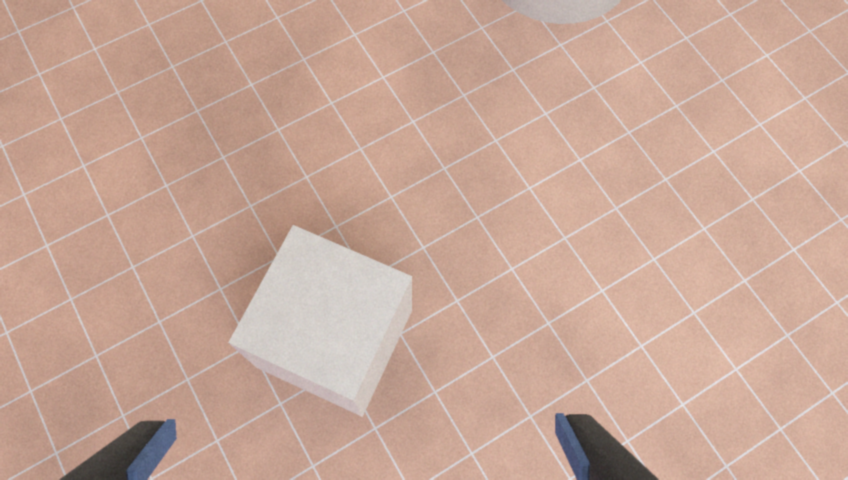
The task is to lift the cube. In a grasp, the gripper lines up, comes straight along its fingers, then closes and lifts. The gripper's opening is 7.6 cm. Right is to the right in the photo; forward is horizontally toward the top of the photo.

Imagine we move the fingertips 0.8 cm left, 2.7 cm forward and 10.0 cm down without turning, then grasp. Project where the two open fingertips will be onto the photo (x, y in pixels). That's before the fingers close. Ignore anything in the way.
(252, 377) and (473, 374)

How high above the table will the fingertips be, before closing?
0.5 cm

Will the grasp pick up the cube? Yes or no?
No

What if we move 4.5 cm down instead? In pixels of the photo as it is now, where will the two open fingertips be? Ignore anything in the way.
(230, 445) and (522, 441)

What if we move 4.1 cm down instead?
(226, 444) and (524, 439)

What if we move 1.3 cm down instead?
(195, 434) and (543, 429)
